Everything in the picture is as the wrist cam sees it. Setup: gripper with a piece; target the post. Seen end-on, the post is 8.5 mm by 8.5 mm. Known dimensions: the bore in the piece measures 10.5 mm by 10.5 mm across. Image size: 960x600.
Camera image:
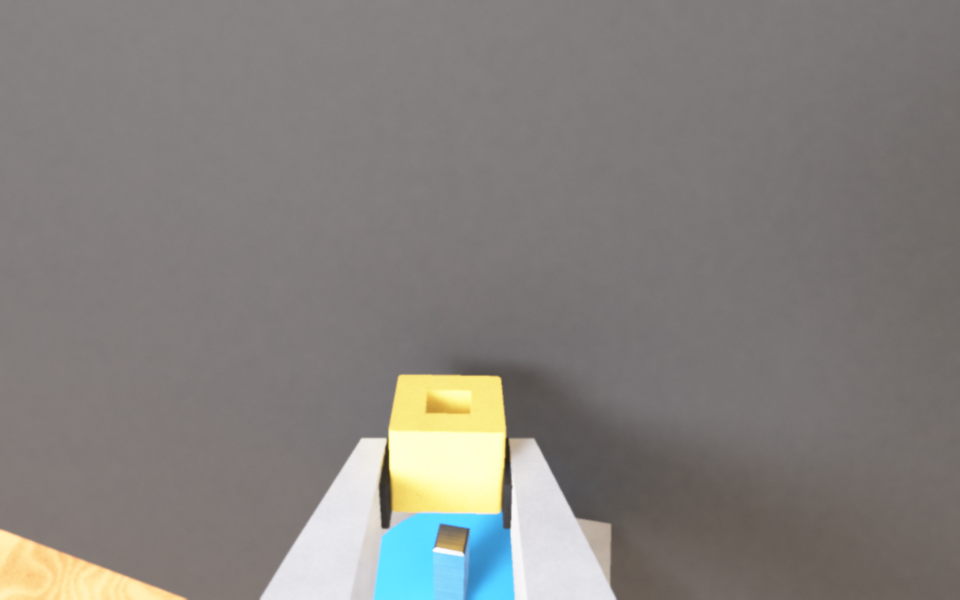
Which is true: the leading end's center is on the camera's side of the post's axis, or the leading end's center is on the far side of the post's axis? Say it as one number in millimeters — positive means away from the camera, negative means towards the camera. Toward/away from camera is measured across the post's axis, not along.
+0.5
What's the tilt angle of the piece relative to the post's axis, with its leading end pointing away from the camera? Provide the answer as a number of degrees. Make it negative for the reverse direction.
-16.6
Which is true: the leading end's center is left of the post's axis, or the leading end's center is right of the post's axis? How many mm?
1.2 mm left
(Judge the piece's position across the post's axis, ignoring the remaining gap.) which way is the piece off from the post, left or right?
left
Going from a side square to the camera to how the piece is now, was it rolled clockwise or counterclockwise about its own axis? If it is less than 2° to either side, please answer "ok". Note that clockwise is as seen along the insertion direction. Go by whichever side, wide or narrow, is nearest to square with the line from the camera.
ok
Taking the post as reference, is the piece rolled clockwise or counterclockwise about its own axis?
Counterclockwise
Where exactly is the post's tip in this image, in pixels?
(451, 538)
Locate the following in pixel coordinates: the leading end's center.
(447, 479)
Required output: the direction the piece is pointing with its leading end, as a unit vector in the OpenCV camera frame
[-0.02, 0.93, 0.38]
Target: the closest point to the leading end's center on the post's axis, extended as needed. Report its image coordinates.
(452, 480)
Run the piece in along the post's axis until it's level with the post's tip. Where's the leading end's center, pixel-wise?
(447, 536)
